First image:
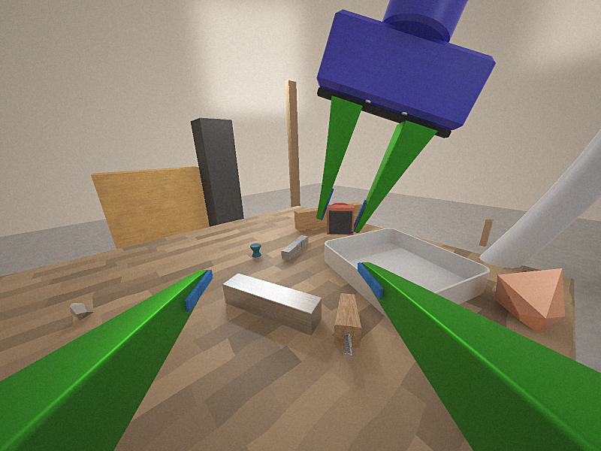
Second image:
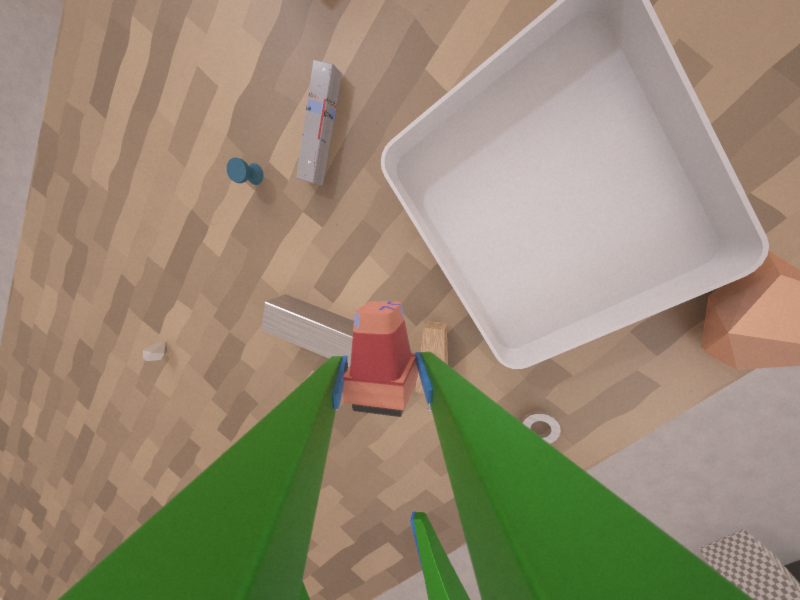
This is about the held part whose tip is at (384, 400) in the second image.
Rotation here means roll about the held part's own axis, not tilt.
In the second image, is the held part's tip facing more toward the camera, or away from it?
away
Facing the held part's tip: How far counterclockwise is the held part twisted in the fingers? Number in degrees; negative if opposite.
19.3
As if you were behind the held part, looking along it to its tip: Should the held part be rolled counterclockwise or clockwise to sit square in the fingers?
counterclockwise
